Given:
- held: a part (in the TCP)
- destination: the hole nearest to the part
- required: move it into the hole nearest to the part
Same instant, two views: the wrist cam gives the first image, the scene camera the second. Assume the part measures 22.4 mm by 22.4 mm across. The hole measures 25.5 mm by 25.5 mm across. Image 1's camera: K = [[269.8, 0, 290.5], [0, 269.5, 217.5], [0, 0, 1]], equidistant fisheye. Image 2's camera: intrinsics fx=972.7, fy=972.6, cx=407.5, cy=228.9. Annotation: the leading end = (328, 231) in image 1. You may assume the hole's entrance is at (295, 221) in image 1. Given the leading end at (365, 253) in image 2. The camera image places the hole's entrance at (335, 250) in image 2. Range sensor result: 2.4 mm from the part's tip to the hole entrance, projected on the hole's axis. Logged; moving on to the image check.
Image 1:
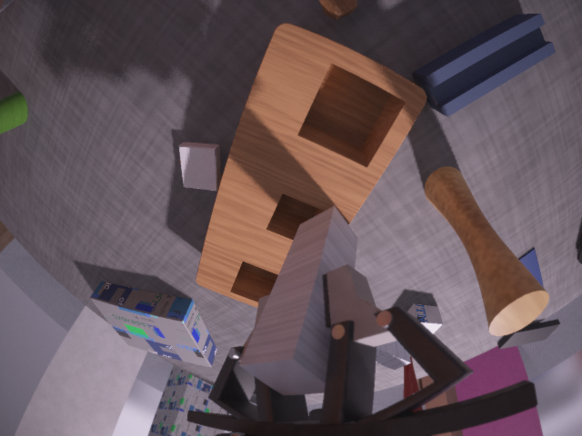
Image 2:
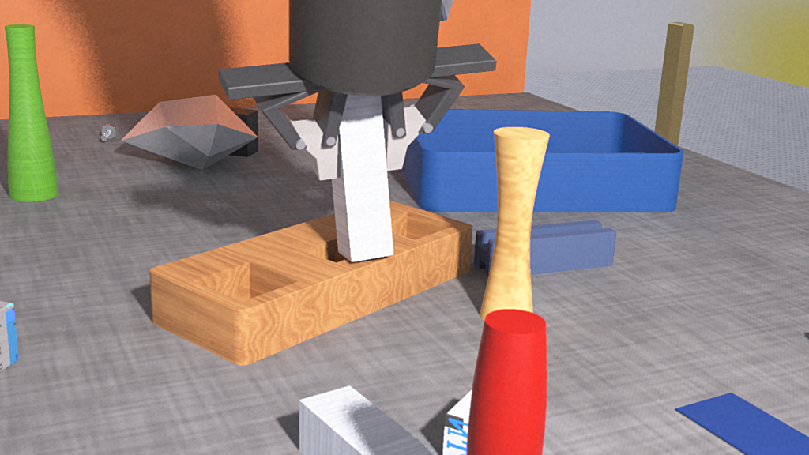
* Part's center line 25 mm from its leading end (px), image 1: (321, 261)
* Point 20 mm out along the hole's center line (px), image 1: (291, 245)
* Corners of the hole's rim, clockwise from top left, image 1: (282, 193), (328, 212), (307, 246), (266, 229)
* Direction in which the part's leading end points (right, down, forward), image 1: [0.25, -0.51, 0.82]
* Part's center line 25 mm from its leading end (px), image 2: (361, 206)
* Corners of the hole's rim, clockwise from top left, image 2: (301, 250), (335, 239), (370, 251), (336, 262)
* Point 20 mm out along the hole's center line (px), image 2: (336, 214)
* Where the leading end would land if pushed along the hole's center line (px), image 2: (365, 257)
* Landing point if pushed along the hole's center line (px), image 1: (328, 228)

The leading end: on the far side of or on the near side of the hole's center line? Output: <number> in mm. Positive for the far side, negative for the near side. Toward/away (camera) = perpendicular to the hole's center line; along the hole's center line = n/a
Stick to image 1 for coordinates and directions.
2.7

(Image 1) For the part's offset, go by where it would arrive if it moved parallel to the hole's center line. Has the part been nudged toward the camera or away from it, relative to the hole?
Away from it

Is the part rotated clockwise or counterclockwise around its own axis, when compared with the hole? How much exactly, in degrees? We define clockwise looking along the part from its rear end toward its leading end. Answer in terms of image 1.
28° clockwise

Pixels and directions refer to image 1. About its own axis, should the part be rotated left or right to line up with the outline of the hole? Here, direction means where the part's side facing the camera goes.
Left

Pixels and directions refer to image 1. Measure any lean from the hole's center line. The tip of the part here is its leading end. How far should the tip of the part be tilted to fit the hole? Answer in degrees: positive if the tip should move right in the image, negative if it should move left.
-8°

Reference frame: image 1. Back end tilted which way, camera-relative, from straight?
Toward the camera.

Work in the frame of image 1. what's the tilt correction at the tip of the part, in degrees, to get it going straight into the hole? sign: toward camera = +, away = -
+2°

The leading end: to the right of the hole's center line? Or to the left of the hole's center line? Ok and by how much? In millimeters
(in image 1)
17.9 mm right

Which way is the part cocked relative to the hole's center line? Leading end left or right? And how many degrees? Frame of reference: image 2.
6° right

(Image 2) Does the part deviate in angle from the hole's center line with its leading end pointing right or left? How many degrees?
6° right
